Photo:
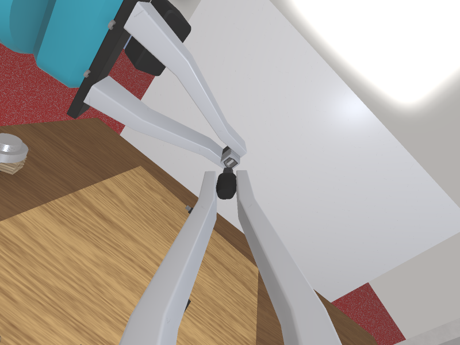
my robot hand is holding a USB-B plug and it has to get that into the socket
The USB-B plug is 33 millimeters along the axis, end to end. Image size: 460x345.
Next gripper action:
Swing the USB-B plug's rear end 8° away from the viewer, pivoting on its tip. Turn it 39° anticlockwise, as seen from its rear end. Move the USB-B plug 0.7 mm to the right. Then slide it straight in.

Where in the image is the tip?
[228, 171]

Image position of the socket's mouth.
[230, 163]

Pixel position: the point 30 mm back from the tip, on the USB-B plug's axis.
[225, 191]

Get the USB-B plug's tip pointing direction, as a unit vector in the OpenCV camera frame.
[0.04, -0.44, 0.90]

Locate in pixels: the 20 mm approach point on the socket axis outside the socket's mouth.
[228, 176]

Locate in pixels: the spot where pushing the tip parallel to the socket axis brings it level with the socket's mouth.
[229, 163]

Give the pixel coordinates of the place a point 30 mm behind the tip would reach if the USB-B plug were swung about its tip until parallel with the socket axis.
[225, 196]
